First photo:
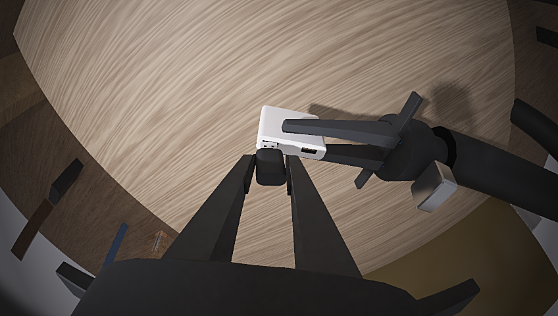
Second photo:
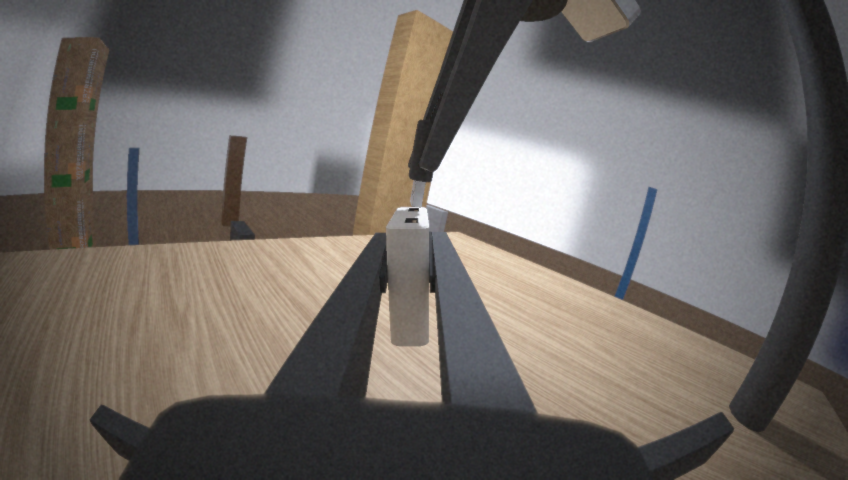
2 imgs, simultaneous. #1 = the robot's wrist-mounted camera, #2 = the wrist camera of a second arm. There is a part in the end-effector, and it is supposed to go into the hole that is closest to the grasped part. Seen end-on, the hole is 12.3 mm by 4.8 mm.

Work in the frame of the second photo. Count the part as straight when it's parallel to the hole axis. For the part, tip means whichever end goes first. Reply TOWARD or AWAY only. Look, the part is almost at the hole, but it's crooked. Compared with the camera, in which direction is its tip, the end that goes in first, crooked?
AWAY

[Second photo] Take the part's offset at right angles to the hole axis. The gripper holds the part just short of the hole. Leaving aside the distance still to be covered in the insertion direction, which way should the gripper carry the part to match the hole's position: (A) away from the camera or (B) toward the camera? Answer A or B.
B

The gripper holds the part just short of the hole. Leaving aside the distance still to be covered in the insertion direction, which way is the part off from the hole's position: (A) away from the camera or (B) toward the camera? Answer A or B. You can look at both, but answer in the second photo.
A

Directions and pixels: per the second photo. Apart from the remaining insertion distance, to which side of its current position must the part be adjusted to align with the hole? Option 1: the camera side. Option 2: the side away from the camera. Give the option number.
1

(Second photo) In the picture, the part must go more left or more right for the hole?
More left

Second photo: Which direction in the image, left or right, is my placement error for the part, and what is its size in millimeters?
Right, 0.9 mm

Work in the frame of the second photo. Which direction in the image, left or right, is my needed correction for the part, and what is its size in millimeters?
Left, 0.9 mm

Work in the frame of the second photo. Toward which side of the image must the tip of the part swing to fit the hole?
Right

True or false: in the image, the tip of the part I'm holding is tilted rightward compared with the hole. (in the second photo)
False
